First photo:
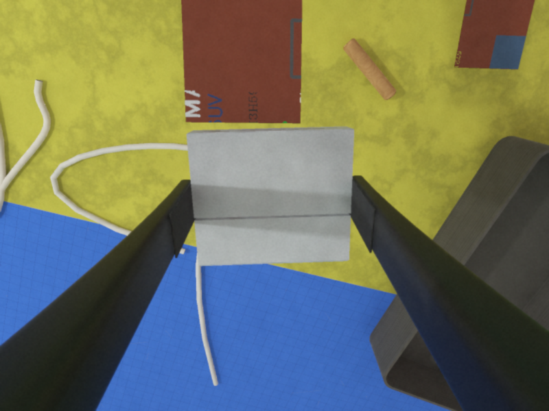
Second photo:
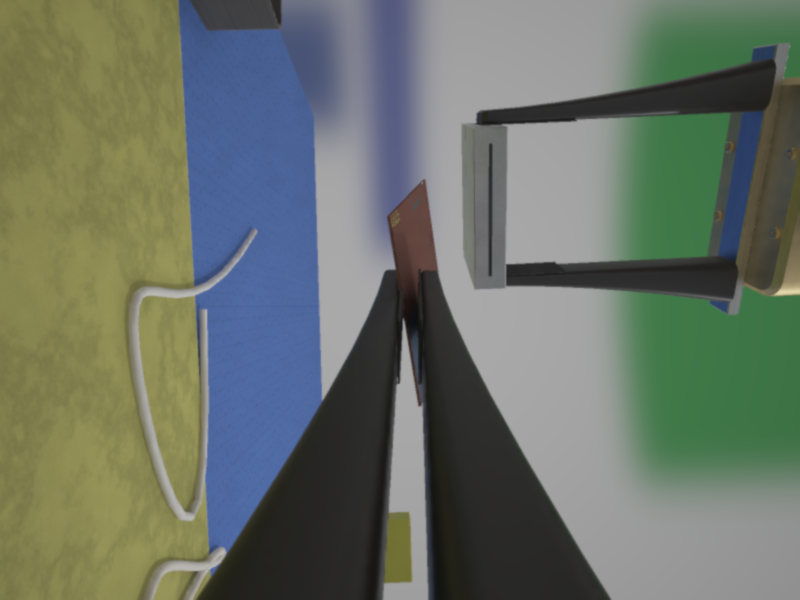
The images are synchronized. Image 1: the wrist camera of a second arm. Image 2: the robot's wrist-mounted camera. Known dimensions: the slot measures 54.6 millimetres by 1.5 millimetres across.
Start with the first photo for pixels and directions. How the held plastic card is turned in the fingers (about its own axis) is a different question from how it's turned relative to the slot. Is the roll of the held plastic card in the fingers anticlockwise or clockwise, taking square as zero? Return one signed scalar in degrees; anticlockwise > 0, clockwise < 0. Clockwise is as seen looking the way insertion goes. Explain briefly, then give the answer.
Across its tip, its midline runs from x=188, y=122 to x=297, y=123
Square in the fingers, that would run from x=190, y=122 to x=298, y=123
So it's rolled about 10° anticlockwise
Final answer: +10
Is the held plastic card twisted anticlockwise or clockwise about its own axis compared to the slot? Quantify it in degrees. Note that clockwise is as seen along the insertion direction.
6° anticlockwise
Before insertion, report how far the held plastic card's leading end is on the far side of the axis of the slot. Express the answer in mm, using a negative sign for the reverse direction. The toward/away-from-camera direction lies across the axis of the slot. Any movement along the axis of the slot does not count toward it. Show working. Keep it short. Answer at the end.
The first photo: tip at x=244, y=122, slot at x=270, y=129
The second photo: tip at x=433, y=244, slot at x=490, y=212
Let g be the gap along the axis, d the offset away from the first photo's camera, and s the offset to the right in the first photo
s ≈ -11.4 mm
In the first photo it looks 3.3 mm out along the axis: 1.0 g + 0.09 d = 3.3
In the second photo it looks -26.3 mm across the axis (right is positive): -0.84 d + 0.54 s = -26.3
Solving: g = 1.1 mm, d = 24.0 mm
Final answer: +24.0
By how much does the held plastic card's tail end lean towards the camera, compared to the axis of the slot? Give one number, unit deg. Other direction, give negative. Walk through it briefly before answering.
If it were straight, the held plastic card would be seen about 86° from end-on
It's seen about 93° from end-on
Its tail end leans 93 - 86 = 7° further from the camera, so its tip points nearer to the camera
Final answer: -7
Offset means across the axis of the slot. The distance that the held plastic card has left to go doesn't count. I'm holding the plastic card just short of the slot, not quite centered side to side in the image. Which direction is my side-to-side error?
Leftward.
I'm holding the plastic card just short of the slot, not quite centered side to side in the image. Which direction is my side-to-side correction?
Rightward.
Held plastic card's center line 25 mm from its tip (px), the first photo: x=243, y=67
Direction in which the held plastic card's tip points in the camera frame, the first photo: [0.00, 0.99, 0.17]
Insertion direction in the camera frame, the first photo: [0.02, 0.96, 0.29]
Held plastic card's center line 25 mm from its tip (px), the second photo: x=427, y=259
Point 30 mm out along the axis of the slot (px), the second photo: x=501, y=229
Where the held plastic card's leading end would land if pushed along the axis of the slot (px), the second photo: x=433, y=244
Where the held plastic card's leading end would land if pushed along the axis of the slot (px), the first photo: x=244, y=125
